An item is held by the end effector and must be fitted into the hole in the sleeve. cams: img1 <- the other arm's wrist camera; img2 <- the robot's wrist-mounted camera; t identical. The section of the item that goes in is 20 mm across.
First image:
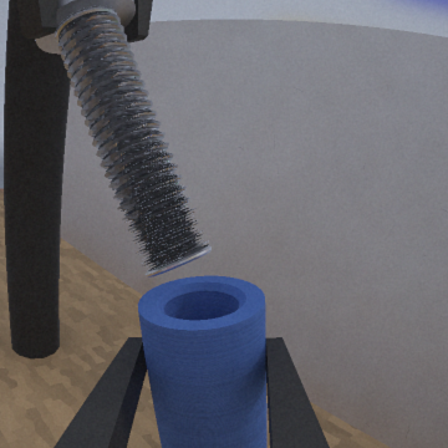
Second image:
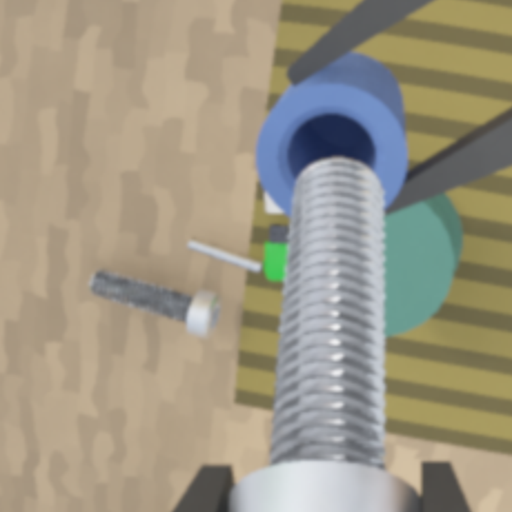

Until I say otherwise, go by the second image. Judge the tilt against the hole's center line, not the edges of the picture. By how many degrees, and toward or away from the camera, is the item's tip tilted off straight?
23 degrees, toward the camera.

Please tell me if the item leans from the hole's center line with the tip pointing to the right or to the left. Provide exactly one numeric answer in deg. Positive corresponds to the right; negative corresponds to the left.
-7

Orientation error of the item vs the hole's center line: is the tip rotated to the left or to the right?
Left

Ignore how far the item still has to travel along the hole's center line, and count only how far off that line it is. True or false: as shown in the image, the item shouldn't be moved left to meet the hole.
False

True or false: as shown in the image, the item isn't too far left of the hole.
True

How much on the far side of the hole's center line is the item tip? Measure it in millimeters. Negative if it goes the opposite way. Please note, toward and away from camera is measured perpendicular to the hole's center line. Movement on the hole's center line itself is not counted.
3.9
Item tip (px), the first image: (179, 264)
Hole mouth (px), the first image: (201, 299)
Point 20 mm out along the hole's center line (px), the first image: (196, 229)
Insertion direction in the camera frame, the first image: [0.03, 0.95, 0.32]
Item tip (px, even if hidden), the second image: (338, 190)
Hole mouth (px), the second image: (331, 158)
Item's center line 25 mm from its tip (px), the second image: (334, 273)
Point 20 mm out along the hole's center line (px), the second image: (323, 183)
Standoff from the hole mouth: 10.4 mm
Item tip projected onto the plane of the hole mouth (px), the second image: (341, 177)
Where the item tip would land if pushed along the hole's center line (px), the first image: (183, 299)

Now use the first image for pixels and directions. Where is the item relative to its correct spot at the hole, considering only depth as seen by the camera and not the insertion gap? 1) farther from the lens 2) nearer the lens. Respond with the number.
1

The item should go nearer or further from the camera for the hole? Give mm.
Nearer, 1.2 mm.
